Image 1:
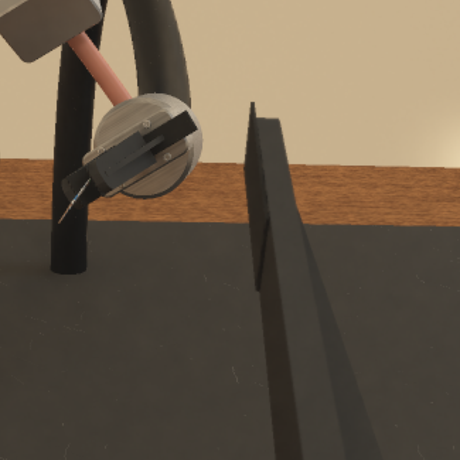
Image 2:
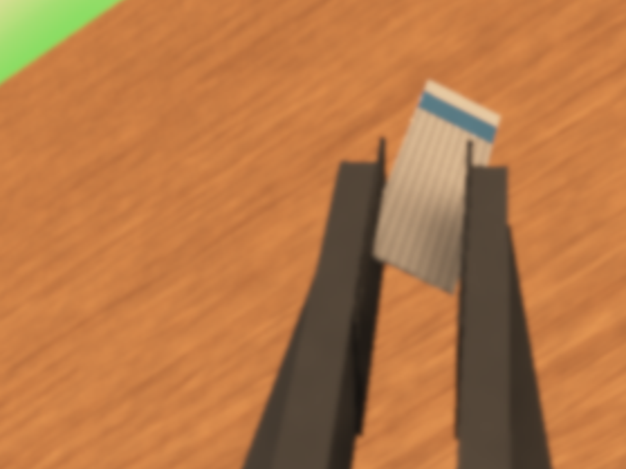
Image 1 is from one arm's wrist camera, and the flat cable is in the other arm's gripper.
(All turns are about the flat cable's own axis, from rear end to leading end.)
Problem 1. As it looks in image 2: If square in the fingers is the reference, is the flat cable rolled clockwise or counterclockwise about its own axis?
clockwise

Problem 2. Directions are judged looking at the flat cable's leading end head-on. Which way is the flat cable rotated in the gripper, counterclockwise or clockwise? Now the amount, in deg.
25° counterclockwise

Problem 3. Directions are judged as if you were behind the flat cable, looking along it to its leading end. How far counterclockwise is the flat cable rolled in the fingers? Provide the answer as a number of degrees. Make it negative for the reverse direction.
-25

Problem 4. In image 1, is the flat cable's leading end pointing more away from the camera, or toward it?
toward
